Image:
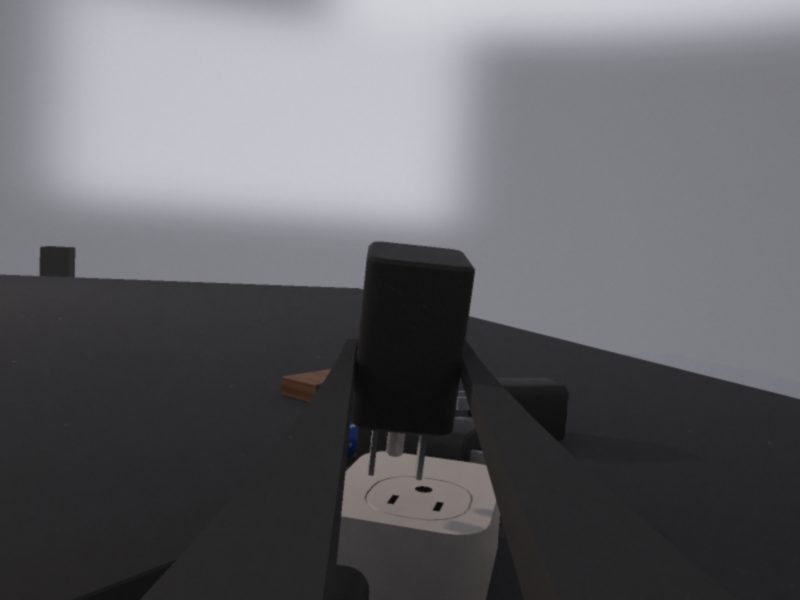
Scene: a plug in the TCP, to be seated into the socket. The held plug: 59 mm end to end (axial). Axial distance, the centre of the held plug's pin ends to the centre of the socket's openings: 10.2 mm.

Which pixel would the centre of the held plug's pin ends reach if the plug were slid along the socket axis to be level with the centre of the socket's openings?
[392, 499]

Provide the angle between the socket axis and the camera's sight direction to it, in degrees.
69.1°

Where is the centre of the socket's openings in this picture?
[419, 496]

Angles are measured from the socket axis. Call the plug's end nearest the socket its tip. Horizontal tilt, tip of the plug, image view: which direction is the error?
Left

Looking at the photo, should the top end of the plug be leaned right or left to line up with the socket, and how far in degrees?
Left, 3.2°

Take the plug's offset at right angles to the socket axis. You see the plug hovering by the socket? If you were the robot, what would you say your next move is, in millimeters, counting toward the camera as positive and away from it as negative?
-4 mm

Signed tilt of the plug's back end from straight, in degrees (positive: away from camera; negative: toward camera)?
-8.9°

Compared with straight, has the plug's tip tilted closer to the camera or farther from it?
Farther from the camera.

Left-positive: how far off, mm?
8 mm

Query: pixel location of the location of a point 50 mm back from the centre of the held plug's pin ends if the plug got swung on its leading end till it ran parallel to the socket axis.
[405, 282]

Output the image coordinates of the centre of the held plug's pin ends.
[394, 463]

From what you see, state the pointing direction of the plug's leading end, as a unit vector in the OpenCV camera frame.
[-0.11, 0.97, 0.23]

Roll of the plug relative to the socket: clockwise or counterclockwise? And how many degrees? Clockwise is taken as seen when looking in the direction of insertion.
counterclockwise, 15.9°

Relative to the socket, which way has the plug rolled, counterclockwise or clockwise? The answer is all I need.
counterclockwise
